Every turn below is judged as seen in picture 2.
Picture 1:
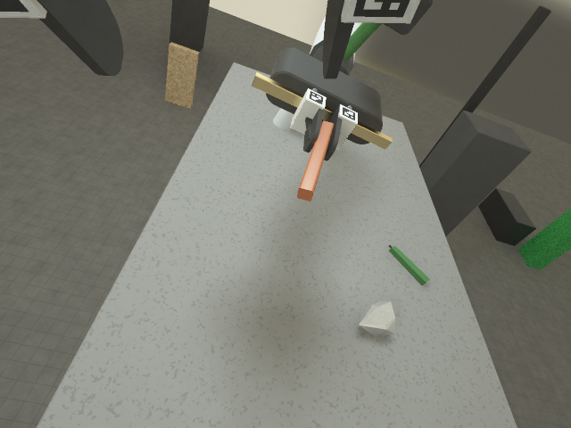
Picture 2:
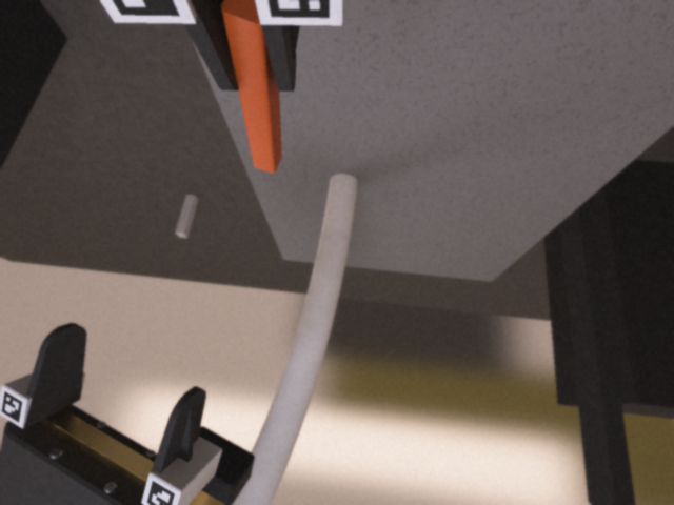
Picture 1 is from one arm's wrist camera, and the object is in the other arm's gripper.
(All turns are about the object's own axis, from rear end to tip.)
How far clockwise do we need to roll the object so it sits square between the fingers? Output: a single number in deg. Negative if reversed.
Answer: -18
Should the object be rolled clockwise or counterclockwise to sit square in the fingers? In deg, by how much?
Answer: 18° counterclockwise
